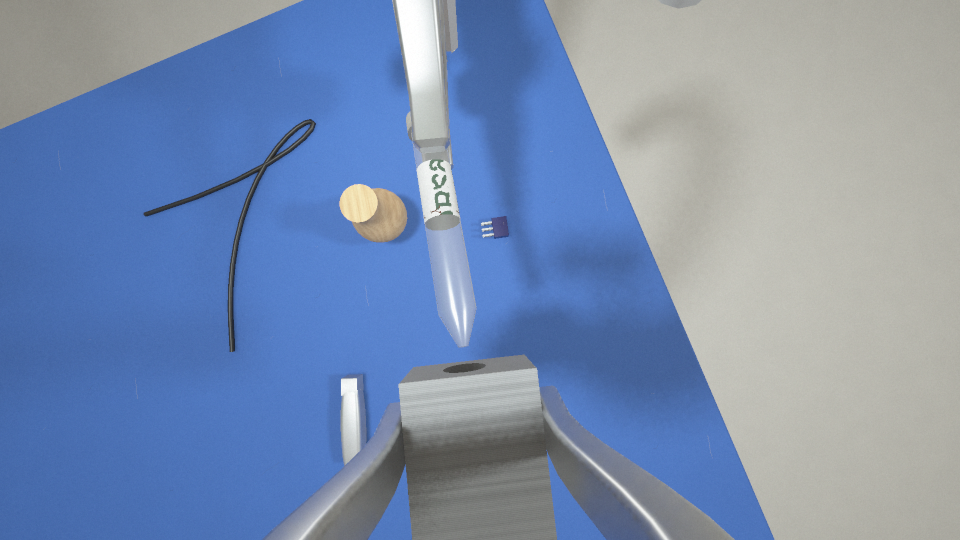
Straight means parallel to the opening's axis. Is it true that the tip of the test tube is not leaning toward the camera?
No

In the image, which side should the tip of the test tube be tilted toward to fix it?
Left

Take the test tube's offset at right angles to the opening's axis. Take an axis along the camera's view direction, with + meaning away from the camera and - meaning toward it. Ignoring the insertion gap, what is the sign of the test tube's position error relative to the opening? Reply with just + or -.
+

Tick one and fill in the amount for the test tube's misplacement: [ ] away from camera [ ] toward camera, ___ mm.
Away from camera, 3.0 mm

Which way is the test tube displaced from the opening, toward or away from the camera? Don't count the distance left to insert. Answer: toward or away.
away
